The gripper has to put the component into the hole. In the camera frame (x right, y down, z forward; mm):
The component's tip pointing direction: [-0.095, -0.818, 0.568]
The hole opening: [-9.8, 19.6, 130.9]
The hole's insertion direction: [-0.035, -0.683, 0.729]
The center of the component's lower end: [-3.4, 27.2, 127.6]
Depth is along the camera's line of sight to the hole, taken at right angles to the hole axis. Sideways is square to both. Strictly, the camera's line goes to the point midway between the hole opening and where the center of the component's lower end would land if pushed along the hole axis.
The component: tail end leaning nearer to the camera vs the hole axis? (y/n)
No
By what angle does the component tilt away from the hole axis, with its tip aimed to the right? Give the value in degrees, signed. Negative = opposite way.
-4
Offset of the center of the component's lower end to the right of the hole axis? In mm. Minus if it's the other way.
6.2
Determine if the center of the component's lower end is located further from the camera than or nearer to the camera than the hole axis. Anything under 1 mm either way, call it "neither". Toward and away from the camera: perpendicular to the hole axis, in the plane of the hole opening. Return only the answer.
Further
